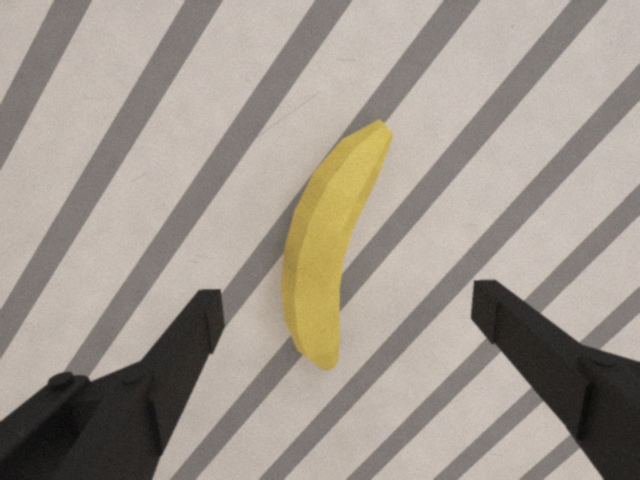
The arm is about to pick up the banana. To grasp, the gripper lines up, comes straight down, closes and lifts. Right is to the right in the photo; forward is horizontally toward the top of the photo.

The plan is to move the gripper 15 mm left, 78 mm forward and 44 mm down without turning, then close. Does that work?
No.

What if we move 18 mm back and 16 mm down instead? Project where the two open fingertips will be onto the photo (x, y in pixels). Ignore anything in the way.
(234, 330) and (449, 322)

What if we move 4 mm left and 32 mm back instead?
(219, 386) and (452, 377)

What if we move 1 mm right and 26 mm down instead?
(240, 279) and (449, 272)

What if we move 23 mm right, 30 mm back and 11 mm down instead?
(292, 364) and (509, 357)

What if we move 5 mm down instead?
(226, 301) and (466, 293)

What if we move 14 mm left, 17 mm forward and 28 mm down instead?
(200, 238) and (414, 231)
